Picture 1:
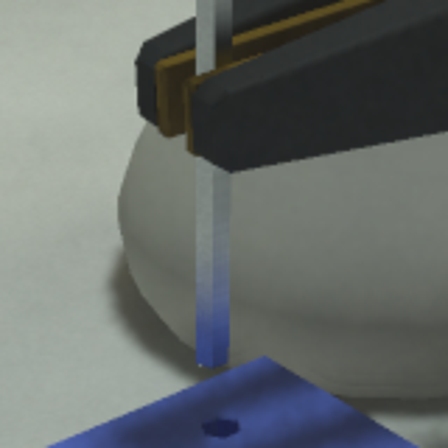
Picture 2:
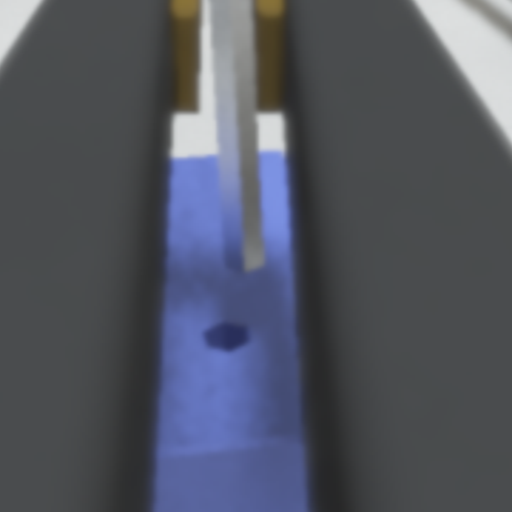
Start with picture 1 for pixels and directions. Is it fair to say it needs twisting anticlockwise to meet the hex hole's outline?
Yes

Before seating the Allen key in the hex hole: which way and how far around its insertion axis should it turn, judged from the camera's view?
counterclockwise 7°

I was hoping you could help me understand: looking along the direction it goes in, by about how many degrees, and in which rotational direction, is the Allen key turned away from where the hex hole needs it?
7° clockwise

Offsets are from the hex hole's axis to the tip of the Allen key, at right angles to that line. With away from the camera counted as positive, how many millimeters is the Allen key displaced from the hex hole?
1.6 mm

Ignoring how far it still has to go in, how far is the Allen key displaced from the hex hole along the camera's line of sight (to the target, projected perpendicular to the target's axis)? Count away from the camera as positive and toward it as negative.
+1.6 mm

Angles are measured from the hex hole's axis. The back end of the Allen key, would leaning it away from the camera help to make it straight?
Yes

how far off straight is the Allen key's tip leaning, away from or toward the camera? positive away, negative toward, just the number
+2°

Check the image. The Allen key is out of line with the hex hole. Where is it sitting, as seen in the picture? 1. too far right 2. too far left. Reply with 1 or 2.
2

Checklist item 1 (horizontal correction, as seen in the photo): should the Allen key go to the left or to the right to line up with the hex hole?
Right

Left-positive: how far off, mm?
1.0 mm
